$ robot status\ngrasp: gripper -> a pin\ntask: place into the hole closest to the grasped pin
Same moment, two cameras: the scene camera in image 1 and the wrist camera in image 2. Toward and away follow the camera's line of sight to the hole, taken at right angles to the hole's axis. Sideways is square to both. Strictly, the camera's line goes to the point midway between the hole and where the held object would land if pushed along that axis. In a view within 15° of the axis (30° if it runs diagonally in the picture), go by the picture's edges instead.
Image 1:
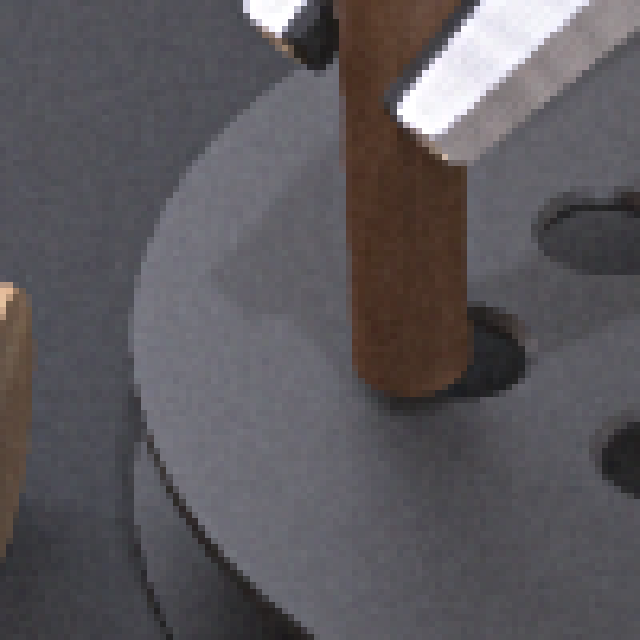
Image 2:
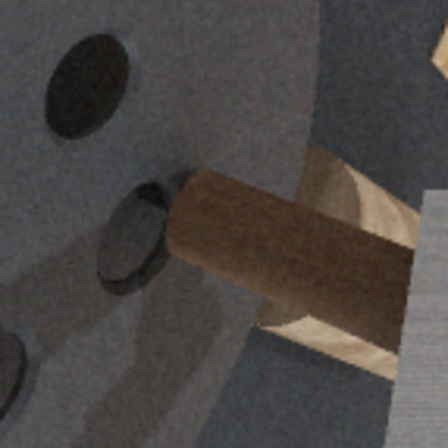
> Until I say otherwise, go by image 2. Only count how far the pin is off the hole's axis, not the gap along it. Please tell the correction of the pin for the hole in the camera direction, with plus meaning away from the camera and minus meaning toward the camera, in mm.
-3.6 mm

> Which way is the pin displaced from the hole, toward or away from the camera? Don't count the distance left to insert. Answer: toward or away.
away

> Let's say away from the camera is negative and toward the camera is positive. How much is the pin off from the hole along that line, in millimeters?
-3.6 mm

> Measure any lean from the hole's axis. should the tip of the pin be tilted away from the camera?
yes

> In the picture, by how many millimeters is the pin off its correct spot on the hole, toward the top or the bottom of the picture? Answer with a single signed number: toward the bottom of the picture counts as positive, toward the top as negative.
-4.1 mm

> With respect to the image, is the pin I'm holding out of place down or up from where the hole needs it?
up
